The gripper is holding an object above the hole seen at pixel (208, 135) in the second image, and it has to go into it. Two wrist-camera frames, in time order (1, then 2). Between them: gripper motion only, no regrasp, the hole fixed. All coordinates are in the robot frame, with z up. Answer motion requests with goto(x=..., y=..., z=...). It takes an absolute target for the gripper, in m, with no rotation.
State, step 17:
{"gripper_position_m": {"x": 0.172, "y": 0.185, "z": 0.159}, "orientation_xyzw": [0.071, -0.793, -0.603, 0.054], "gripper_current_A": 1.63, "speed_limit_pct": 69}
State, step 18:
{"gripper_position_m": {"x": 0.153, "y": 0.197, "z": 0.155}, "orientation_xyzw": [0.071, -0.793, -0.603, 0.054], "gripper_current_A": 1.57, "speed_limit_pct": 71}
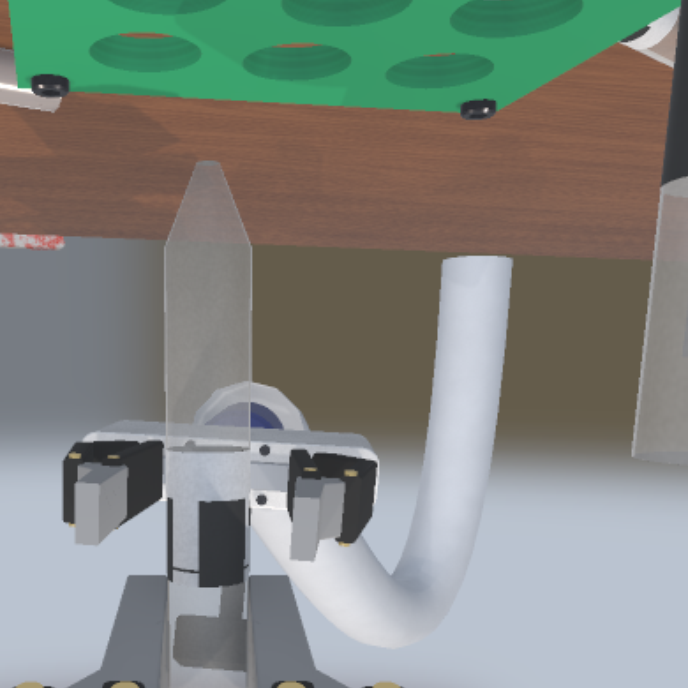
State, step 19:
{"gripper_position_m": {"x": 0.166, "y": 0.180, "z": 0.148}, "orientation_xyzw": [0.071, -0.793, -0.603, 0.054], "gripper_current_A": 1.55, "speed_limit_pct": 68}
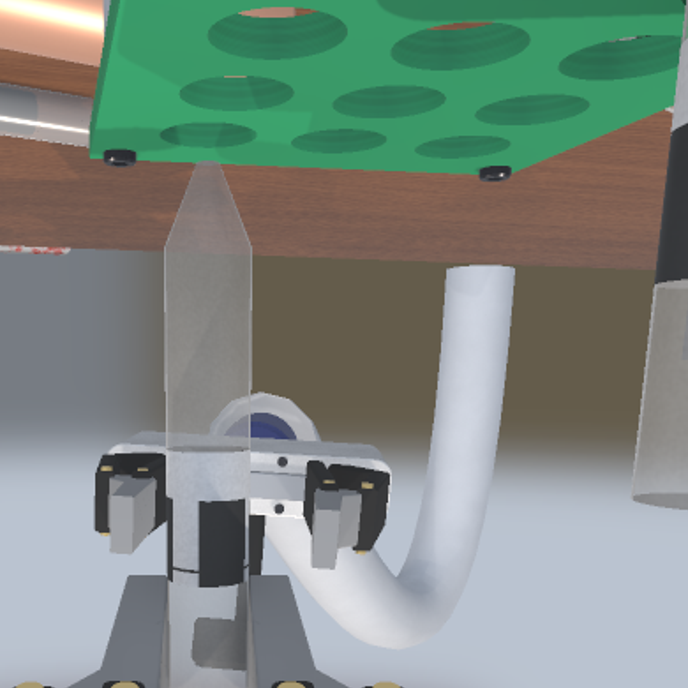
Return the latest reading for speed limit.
68%
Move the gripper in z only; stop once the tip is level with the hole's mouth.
goto(x=0.166, y=0.180, z=0.144)
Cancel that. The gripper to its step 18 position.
goto(x=0.153, y=0.197, z=0.155)
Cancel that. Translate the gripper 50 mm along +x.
goto(x=0.216, y=0.180, z=0.148)
